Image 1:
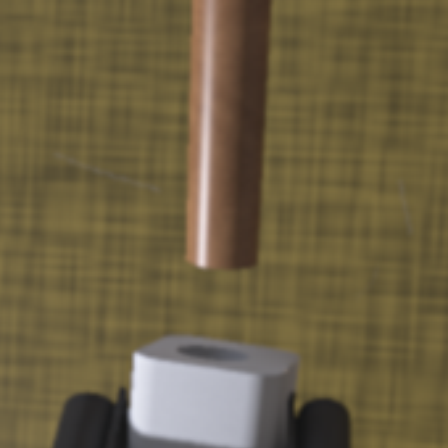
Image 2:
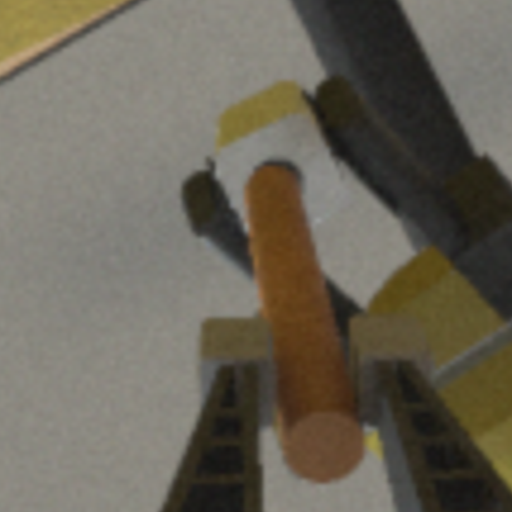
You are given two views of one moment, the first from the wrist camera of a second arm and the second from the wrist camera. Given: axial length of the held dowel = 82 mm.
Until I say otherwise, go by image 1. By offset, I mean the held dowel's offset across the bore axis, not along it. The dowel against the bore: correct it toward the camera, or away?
toward the camera
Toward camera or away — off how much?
2.2 mm away from the camera.
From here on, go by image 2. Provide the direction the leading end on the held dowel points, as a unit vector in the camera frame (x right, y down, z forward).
[-0.08, -0.33, 0.94]
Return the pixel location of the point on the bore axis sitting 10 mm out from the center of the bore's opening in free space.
(279, 198)
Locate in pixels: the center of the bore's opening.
(277, 184)
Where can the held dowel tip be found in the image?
(271, 192)
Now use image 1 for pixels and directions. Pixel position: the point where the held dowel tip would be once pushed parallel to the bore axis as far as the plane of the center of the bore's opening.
(214, 350)
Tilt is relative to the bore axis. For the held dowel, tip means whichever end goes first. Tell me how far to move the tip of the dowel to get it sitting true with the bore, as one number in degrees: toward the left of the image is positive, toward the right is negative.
3°
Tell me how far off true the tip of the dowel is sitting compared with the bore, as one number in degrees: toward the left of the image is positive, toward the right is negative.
-3°
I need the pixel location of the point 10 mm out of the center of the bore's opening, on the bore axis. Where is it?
(219, 282)
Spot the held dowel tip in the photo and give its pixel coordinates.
(222, 260)
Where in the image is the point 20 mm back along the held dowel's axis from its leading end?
(228, 111)
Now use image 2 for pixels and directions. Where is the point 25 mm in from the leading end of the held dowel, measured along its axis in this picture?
(284, 251)
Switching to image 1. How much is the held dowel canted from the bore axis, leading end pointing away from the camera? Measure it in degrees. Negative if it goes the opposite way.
8
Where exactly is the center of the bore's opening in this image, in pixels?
(212, 353)
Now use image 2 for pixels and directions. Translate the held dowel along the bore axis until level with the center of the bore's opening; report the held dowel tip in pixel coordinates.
(269, 175)
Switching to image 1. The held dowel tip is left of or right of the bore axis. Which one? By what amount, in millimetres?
0.2 mm right
